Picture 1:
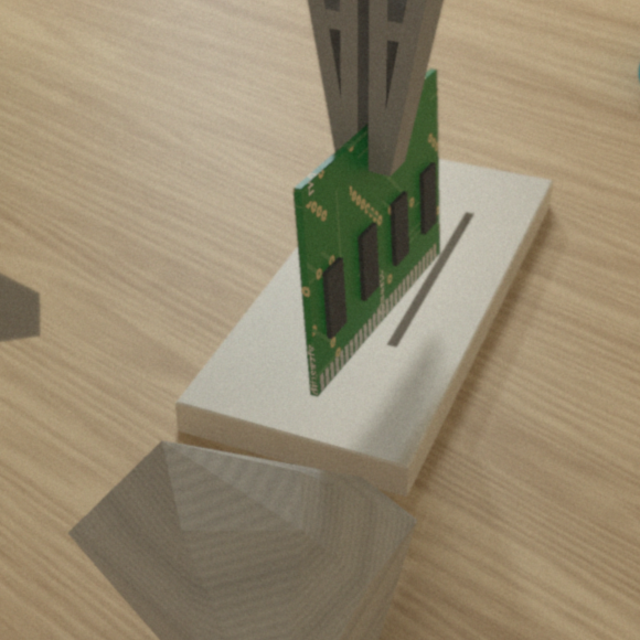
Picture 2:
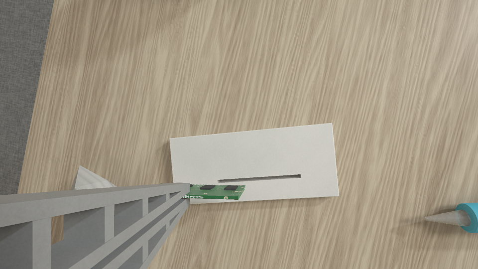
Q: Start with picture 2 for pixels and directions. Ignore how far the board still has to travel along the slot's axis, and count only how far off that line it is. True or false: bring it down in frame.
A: False

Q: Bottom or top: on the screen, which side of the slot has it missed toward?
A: bottom

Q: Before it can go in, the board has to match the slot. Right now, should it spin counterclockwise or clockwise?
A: counterclockwise

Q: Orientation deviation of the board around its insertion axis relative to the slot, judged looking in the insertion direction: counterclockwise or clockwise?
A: clockwise

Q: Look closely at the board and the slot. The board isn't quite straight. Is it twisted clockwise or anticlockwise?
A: clockwise

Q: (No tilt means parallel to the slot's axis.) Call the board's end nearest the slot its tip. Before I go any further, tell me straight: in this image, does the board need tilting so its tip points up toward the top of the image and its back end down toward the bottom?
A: Yes

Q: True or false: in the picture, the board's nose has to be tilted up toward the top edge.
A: True

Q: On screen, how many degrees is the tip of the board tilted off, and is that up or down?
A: 5°, down

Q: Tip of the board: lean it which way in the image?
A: Right

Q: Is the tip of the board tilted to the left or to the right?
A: The tip is tilted to the left.

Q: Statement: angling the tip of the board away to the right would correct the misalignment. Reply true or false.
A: true

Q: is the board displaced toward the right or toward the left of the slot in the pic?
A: toward the left
